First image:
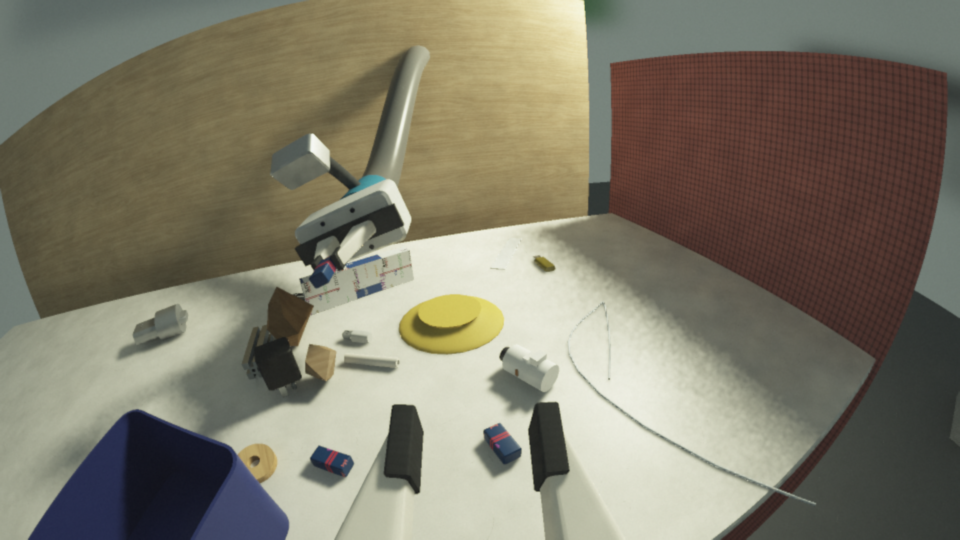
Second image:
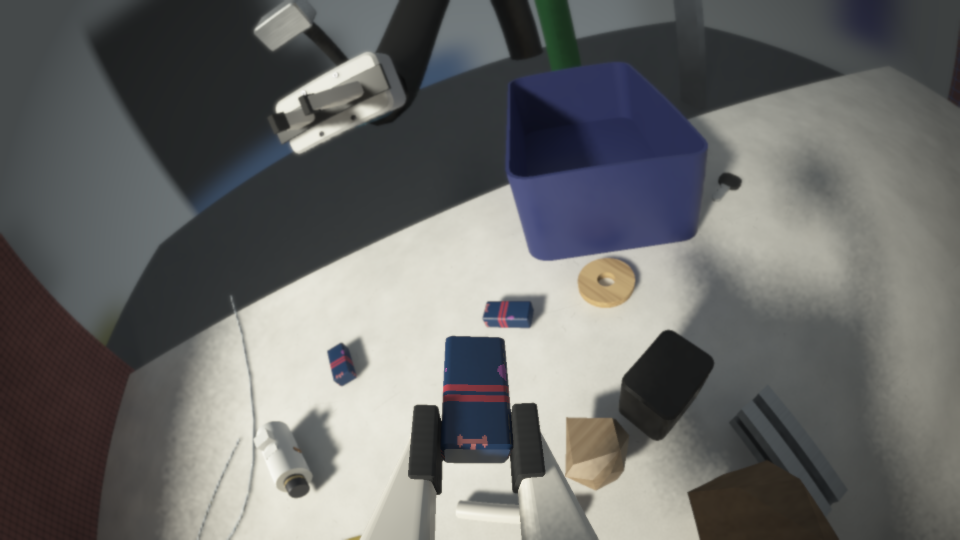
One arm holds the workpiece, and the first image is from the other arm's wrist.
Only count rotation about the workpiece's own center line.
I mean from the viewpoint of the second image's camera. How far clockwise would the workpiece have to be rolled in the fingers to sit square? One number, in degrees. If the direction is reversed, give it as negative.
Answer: -4
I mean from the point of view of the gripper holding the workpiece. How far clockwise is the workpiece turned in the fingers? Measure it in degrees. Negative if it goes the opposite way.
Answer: 4
